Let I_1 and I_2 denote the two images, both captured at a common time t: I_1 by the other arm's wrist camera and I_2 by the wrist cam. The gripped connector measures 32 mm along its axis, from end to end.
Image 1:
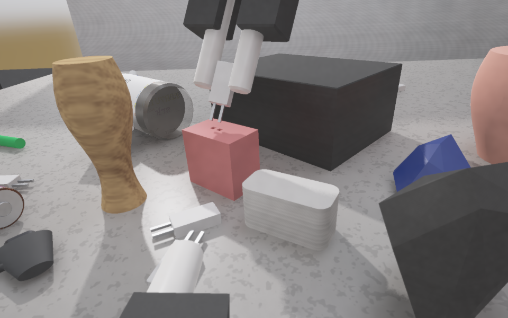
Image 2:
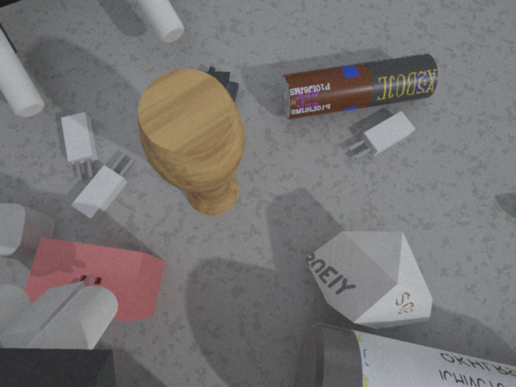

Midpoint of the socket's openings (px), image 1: [216, 128]
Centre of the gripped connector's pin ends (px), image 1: [215, 121]
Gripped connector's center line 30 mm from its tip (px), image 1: [227, 68]
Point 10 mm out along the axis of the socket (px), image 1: [214, 111]
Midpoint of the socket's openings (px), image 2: [89, 279]
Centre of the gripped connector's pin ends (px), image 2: [84, 278]
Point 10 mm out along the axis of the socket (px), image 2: [76, 278]
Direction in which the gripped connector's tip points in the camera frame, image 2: [0.00, -0.25, 0.97]
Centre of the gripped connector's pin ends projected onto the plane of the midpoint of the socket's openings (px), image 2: [90, 278]
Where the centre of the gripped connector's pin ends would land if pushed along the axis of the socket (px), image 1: [216, 128]

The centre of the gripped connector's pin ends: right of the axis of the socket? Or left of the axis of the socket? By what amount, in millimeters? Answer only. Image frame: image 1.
Left, 0.3 mm

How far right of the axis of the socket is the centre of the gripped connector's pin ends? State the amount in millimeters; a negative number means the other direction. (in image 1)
-0.3

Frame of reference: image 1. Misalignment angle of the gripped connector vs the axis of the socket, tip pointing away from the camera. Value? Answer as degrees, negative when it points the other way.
-24

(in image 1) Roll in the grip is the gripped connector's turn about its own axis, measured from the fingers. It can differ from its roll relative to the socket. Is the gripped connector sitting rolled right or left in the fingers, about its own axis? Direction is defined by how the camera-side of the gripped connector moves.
Right

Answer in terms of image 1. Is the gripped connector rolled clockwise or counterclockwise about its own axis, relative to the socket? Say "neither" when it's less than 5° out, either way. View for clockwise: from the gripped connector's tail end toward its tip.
Counterclockwise

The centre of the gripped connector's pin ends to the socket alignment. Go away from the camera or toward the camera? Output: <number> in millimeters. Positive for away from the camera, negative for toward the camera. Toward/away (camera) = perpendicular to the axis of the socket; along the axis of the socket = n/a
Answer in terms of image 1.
0.2

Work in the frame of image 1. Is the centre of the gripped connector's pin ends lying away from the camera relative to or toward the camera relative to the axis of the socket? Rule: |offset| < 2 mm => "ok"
ok

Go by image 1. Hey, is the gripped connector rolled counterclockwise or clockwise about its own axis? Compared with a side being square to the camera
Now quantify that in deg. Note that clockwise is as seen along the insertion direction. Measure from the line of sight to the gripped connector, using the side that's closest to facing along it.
Hard to tell from this view: probably between 40° clockwise and 0°. A closer look or another angle would help.
